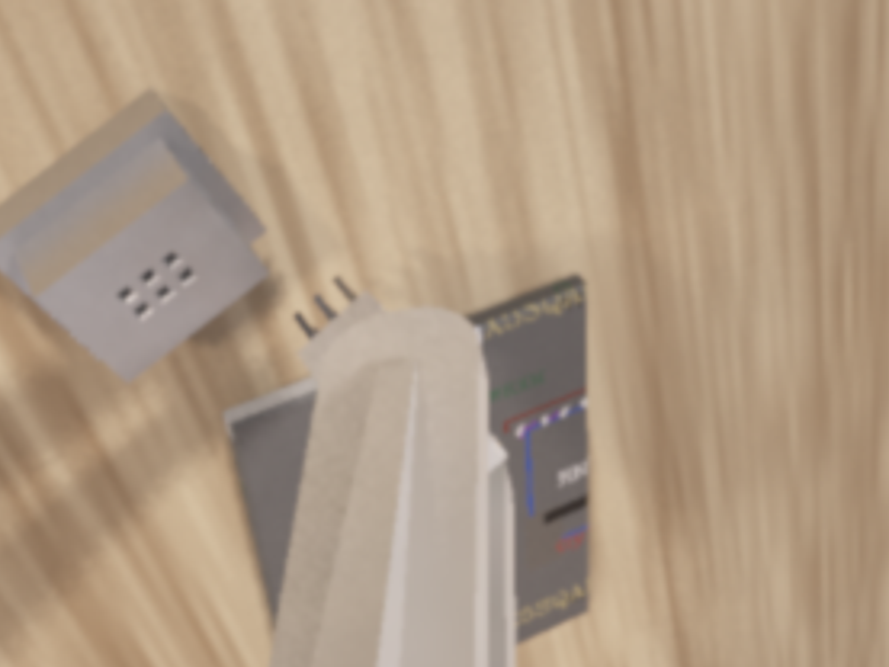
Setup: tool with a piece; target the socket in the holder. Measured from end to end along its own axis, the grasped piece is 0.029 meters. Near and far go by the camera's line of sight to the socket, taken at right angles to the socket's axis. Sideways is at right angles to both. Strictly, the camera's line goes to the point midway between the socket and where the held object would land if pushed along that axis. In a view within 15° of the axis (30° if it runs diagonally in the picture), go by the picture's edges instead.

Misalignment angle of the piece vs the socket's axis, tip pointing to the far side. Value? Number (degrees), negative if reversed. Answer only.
8

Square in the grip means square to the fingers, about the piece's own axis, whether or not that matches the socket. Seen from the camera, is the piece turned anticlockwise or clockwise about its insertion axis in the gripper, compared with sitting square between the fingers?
Anticlockwise

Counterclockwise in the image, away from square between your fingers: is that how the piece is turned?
Yes

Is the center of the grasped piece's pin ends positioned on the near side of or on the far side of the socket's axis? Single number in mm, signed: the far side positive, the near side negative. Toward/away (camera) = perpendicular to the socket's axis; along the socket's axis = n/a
12

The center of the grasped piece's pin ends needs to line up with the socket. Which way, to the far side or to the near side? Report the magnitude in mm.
12 mm to the near side

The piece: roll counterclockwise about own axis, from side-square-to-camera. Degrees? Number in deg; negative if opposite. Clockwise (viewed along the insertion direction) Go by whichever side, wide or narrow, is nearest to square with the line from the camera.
7

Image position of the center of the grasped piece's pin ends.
(325, 305)

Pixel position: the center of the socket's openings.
(156, 285)

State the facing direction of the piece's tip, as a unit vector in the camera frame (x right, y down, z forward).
[-0.40, -0.47, 0.79]

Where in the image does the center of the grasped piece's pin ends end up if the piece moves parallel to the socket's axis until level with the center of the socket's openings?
(321, 299)
